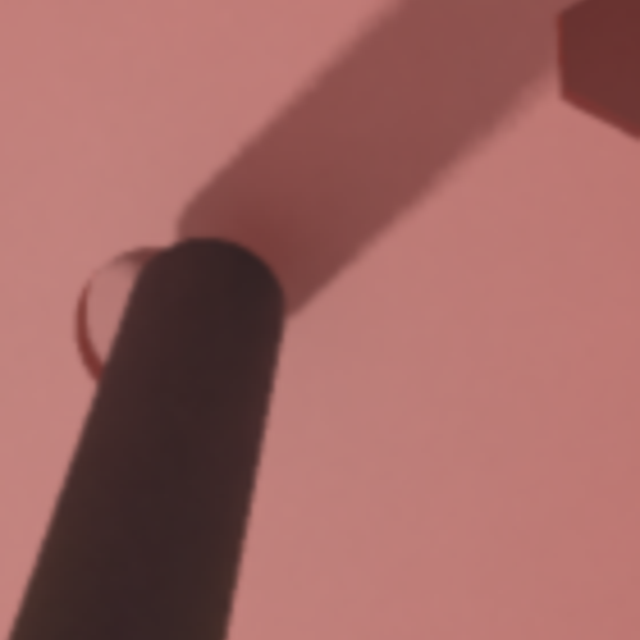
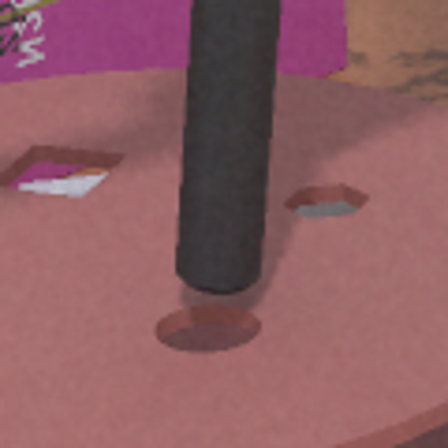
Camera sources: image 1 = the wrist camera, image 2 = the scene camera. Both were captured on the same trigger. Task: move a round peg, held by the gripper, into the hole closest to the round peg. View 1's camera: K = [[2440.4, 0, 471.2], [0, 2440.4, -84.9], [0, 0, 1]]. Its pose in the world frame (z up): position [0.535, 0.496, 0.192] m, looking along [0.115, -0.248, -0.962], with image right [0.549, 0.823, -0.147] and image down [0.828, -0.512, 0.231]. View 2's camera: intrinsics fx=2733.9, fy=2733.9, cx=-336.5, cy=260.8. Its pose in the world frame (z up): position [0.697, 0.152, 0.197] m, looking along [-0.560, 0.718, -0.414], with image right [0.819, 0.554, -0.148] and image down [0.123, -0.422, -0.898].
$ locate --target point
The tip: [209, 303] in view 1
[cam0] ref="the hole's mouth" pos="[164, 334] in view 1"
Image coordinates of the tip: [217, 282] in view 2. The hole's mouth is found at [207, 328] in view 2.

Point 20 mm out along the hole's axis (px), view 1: [75, 466]
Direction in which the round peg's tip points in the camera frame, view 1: [0.00, -0.24, 0.97]
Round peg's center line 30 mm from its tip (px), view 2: [233, 48]
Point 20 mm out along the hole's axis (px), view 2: [196, 178]
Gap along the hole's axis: 3 mm
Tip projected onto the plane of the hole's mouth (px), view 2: [218, 307]
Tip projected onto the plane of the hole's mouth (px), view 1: [221, 284]

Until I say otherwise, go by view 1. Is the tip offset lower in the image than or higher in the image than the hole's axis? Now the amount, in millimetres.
Higher, 4 mm

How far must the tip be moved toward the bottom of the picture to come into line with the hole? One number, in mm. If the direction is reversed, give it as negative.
4

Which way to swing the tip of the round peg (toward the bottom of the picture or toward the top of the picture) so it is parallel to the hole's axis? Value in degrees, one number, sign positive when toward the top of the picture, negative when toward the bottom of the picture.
0

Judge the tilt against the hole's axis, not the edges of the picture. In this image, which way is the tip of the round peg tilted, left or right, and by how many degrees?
Left, 8 degrees

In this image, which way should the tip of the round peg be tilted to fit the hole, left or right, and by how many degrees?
Right, 8 degrees

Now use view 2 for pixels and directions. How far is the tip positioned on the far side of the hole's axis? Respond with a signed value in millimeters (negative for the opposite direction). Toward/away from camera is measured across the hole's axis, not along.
5

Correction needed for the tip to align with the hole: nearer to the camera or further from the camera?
Nearer
